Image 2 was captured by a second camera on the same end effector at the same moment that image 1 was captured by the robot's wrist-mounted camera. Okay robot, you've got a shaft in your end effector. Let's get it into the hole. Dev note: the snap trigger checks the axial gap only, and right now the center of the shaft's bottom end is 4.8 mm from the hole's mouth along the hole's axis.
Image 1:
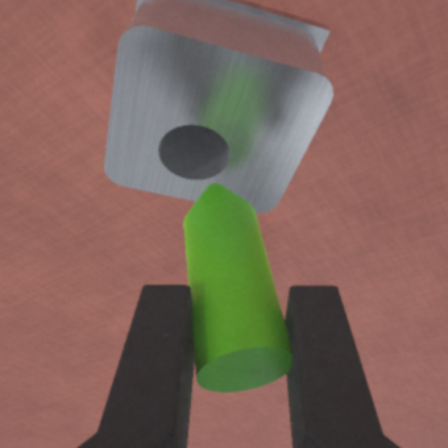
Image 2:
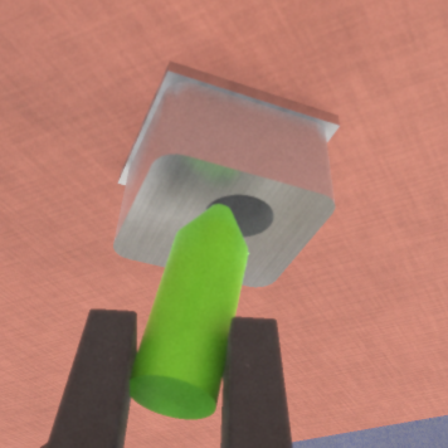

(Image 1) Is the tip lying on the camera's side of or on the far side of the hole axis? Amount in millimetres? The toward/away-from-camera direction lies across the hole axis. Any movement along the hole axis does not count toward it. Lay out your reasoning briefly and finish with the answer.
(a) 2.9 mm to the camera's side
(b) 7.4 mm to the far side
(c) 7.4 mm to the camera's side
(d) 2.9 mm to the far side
Image 1: tip at (214, 190), hole at (194, 153)
Image 2: tip at (220, 211), hole at (238, 216)
Let g be the gap along the axis, d the offset away from image 1's camera, and s the offset to the right in image 1
s ≈ 6.2 mm
In image 1 it looks 8.5 mm out along the axis: 0.64 g + 0.77 d - 0.04 s = 8.5
In image 2 it looks -1.2 mm out along the axis: 0.81 g - 0.58 d - 0.13 s = -1.2
Solving: g = 4.8 mm, d = 7.4 mm
So: b
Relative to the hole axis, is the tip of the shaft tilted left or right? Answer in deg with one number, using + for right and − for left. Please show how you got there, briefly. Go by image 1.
Tip at (214, 190)
30 mm back along its center line: (233, 298)
If it were straight, that would be at (207, 299)
The difference has a component of 26.4 px right
At about 5.07 px/mm, that's 26.4 / 5.07 = 5.2 mm
Its tail end leans asin(5.2 / 30) = 10° that way, so its tip points left
So: -10
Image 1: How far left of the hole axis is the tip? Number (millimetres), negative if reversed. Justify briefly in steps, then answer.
Tip at (214, 190), hole at (194, 153)
Gap along the axis ≈ 4.8 mm
Pushed straight in, it lands at (215, 177)
Its miss has a component of 23.9 px right
Scale that way ≈ 3.87 px/mm
Offset = 23.9 / 3.87 = 6.2 mm
So: -6.2
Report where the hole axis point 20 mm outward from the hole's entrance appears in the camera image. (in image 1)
(185, 213)
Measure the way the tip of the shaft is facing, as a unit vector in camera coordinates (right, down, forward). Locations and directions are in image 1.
[-0.17, -0.62, 0.77]
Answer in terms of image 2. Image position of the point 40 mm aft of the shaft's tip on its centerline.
(176, 378)
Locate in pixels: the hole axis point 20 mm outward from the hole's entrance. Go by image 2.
(237, 288)
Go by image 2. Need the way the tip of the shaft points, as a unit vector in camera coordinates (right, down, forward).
[0.16, -0.61, 0.78]
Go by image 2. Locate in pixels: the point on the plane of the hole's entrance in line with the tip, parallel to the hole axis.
(221, 195)
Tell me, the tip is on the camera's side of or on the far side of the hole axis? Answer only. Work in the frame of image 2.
camera's side
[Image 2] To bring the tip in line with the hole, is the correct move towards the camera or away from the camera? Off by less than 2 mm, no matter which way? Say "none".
away
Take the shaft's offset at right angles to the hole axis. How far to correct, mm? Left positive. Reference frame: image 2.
-4.5 mm
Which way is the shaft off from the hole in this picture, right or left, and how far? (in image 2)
Left, 4.5 mm
